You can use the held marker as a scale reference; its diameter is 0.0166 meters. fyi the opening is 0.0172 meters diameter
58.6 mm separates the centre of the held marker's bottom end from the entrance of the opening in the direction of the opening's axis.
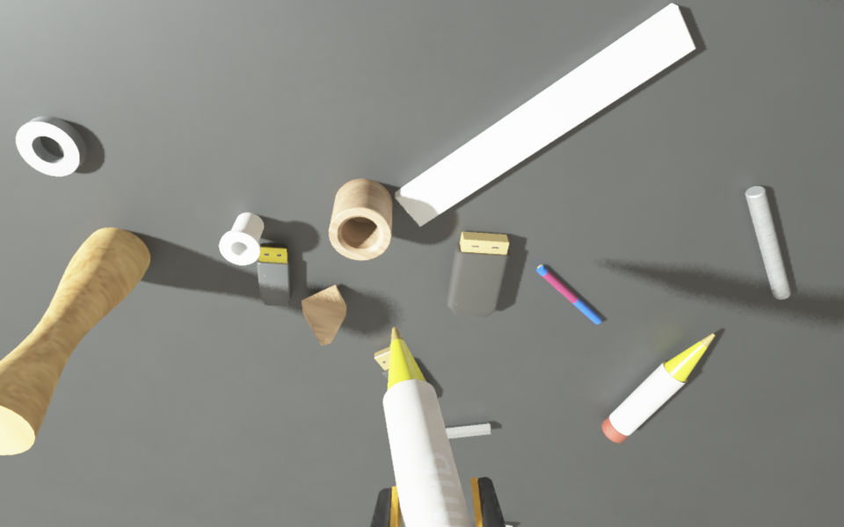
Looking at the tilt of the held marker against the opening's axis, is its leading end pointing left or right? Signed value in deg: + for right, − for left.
-9
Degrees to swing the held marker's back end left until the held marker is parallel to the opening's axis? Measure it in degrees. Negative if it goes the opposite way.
9
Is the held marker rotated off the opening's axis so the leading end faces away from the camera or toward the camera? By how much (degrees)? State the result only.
away, 2°
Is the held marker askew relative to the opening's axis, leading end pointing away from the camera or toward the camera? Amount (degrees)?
away, 2°
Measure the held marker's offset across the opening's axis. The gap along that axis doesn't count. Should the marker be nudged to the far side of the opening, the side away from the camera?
No
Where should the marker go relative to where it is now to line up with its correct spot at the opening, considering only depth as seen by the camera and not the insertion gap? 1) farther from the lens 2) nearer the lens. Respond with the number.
2
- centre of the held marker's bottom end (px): [394, 328]
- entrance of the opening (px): [360, 235]
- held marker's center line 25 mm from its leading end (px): [405, 378]
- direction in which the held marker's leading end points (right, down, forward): [-0.18, -0.55, 0.81]
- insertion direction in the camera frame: [-0.03, -0.58, 0.82]
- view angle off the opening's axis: 33°
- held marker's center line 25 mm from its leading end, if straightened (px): [393, 380]
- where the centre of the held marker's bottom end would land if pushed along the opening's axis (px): [395, 240]
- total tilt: 9°
